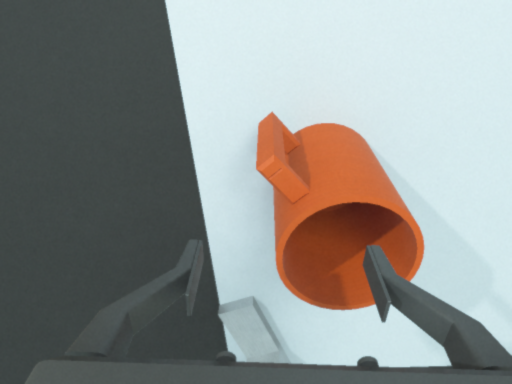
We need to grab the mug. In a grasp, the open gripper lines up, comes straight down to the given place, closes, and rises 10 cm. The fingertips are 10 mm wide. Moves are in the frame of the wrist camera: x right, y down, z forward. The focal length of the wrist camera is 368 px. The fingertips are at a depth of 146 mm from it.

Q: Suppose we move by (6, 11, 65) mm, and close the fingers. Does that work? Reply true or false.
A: true

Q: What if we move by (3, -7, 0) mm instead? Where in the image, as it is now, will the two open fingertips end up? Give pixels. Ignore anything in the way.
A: (211, 232) and (372, 237)

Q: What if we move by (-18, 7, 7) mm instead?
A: (162, 263) and (315, 268)

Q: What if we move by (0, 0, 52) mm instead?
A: (217, 234) and (335, 238)
